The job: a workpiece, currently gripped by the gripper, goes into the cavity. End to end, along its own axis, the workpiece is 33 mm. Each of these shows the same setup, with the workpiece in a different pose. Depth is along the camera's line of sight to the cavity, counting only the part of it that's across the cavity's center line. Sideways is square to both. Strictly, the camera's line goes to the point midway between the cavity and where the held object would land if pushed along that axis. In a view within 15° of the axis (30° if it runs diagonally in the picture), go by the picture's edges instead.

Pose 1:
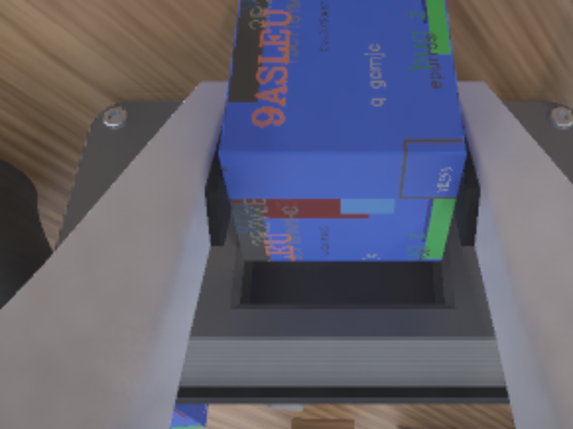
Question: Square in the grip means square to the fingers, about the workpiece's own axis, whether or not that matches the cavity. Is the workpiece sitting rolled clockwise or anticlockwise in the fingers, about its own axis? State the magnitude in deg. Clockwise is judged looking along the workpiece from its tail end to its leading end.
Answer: 0°

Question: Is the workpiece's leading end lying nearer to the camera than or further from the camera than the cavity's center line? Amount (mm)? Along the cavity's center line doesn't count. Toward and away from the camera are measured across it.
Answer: 0 mm

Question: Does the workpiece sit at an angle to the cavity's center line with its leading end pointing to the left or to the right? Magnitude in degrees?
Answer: 0°

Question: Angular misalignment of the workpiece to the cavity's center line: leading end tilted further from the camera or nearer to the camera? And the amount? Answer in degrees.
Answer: 0°

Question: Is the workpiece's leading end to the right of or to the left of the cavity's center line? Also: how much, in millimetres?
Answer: 0 mm

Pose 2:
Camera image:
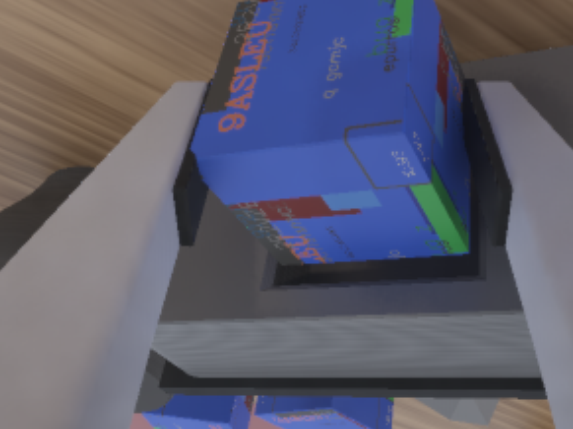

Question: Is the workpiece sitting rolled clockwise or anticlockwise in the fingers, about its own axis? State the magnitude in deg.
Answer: 8° clockwise

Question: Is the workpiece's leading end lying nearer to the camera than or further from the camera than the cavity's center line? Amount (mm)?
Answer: 1 mm nearer

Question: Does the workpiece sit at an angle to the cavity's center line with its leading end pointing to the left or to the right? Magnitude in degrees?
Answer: 0°

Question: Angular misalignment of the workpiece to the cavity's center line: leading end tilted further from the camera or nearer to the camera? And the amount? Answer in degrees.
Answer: 0°

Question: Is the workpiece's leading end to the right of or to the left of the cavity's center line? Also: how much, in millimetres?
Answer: 1 mm right

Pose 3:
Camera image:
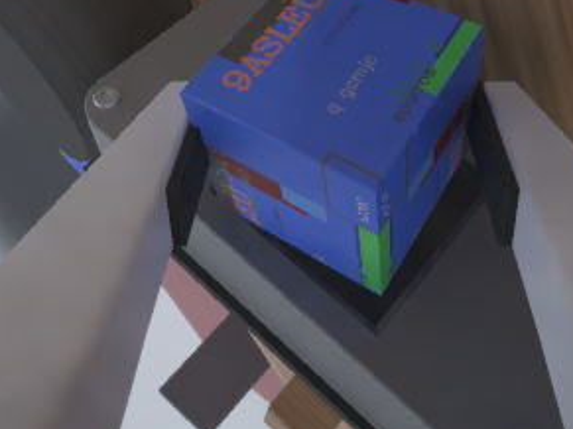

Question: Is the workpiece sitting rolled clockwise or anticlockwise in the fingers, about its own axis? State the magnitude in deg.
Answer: 32° clockwise

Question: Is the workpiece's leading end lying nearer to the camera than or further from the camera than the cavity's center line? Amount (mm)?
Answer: 1 mm nearer

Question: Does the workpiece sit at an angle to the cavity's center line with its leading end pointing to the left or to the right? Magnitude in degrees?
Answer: 8° right

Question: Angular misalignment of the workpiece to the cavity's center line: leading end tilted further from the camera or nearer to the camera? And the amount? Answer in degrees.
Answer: 3° nearer

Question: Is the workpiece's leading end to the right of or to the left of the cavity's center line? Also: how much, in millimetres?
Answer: 2 mm left

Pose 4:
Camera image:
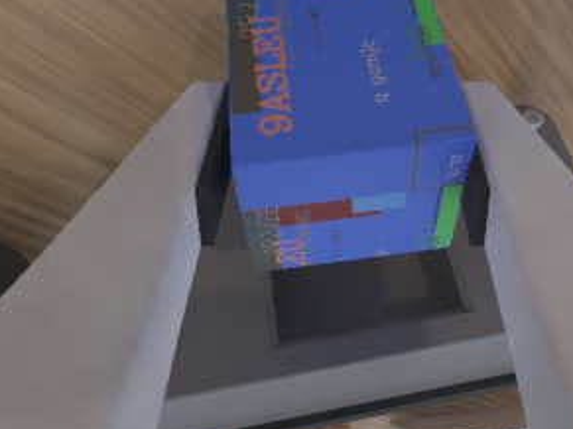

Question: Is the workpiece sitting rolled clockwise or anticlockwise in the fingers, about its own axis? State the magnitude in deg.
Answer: 8° anticlockwise

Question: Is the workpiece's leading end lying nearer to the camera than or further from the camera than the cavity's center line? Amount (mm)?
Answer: 0 mm

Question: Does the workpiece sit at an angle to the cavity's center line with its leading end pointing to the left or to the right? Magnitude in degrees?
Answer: 0°

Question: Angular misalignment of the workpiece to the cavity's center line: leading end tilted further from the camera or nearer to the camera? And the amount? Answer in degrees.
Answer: 0°

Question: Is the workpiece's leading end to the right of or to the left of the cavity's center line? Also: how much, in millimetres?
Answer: 3 mm left

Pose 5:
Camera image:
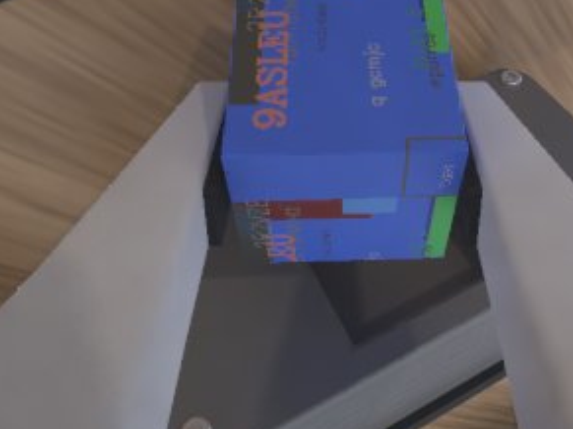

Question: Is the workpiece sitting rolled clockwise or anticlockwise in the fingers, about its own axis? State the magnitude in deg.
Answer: 2° anticlockwise

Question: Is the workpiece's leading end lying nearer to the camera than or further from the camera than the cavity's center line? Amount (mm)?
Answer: 4 mm nearer

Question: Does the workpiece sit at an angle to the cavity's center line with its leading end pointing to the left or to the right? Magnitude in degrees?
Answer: 3° left

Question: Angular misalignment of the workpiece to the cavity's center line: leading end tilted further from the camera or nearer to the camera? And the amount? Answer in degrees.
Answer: 7° further

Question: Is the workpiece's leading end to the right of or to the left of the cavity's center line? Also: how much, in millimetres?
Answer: 9 mm left

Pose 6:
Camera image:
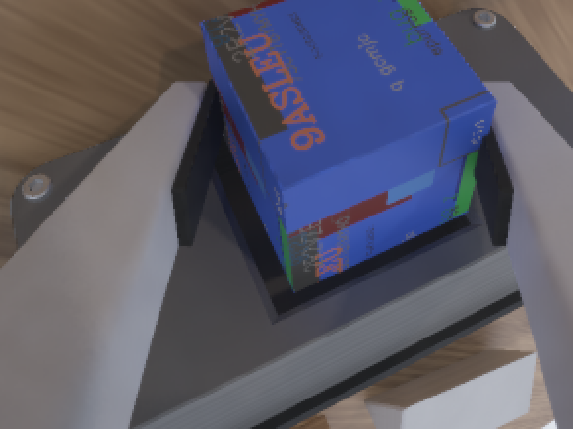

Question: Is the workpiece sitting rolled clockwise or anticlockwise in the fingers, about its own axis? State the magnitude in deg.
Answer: 26° anticlockwise

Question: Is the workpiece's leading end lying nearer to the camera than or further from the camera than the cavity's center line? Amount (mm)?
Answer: 0 mm

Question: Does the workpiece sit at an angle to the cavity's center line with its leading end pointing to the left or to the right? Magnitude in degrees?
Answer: 0°

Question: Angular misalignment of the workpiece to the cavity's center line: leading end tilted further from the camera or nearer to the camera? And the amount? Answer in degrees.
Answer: 0°

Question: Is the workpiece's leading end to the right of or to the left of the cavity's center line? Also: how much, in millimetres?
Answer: 2 mm right

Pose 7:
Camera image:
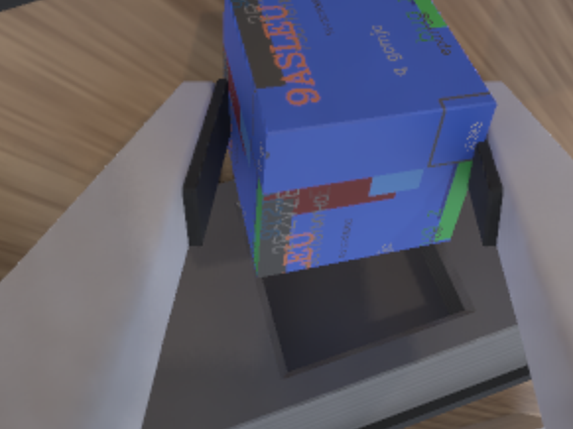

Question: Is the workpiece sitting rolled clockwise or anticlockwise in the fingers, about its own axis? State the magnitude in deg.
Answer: 17° anticlockwise

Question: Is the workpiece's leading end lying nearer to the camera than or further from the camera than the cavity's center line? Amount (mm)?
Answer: 1 mm nearer

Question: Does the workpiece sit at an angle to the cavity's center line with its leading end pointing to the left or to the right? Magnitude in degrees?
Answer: 8° left

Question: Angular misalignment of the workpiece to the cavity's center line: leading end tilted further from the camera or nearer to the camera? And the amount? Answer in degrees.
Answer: 6° nearer

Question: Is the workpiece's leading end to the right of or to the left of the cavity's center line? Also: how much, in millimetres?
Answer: 3 mm left

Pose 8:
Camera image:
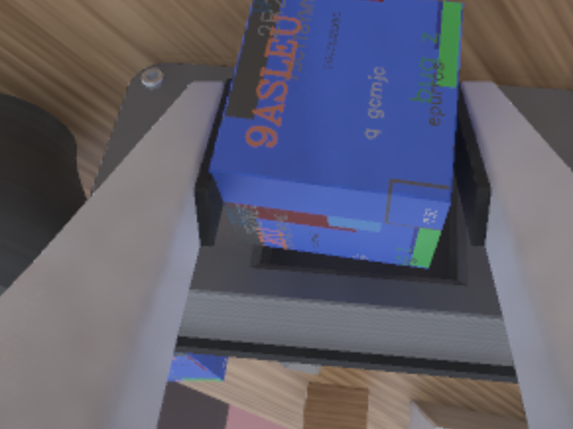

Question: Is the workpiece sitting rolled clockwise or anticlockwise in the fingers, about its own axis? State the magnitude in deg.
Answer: 8° clockwise

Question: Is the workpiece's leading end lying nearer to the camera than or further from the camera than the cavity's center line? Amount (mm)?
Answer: 3 mm nearer

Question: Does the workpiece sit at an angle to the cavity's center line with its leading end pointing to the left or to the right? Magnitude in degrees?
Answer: 0°

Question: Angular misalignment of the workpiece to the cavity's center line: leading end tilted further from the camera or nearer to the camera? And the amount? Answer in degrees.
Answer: 7° further

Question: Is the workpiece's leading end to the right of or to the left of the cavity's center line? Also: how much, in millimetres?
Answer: 4 mm left
